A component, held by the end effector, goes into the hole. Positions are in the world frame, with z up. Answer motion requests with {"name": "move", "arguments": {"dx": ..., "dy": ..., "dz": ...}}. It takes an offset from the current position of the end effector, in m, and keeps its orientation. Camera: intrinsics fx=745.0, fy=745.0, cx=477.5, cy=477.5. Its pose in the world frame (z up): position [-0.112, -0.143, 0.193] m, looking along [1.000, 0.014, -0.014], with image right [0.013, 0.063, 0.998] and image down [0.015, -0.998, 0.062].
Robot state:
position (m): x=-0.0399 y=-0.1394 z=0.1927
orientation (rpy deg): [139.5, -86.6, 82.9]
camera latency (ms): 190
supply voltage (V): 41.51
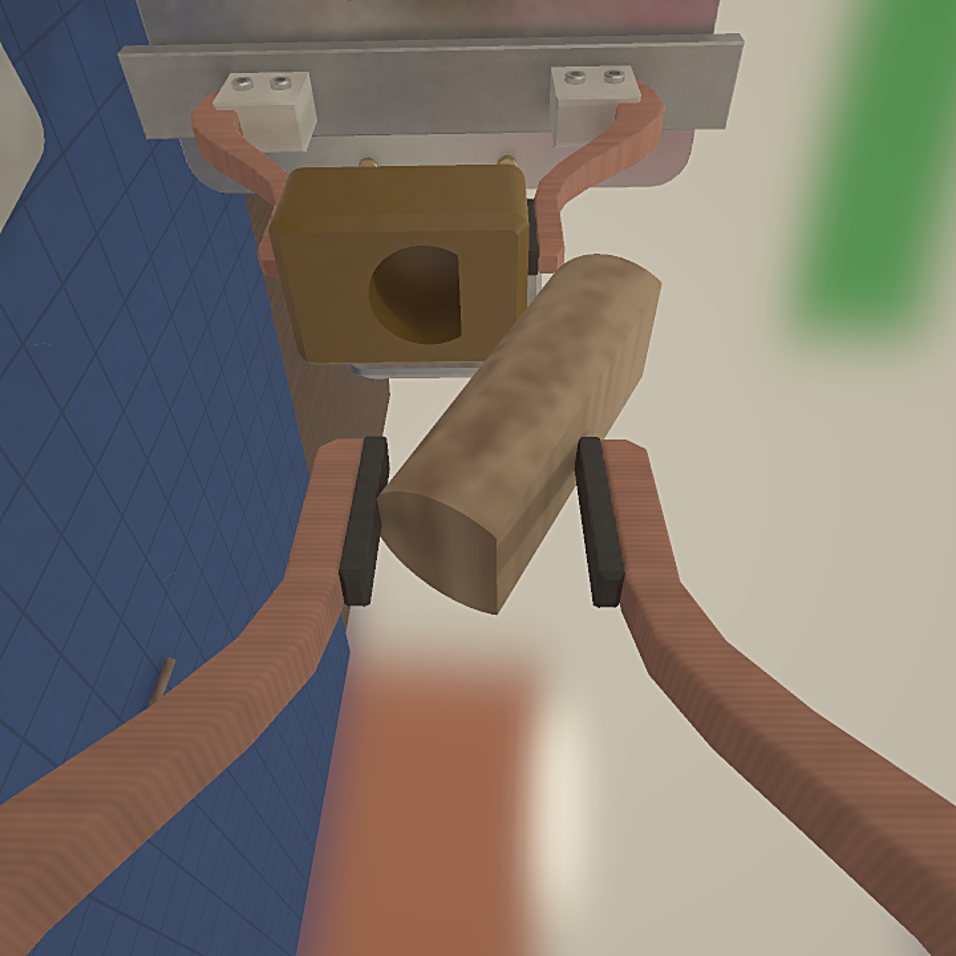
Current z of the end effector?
0.1927 m

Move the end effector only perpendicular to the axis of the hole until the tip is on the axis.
{"name": "move", "arguments": {"dx": 0.0097, "dy": -0.0101, "dz": -0.0221}}

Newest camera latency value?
190 ms
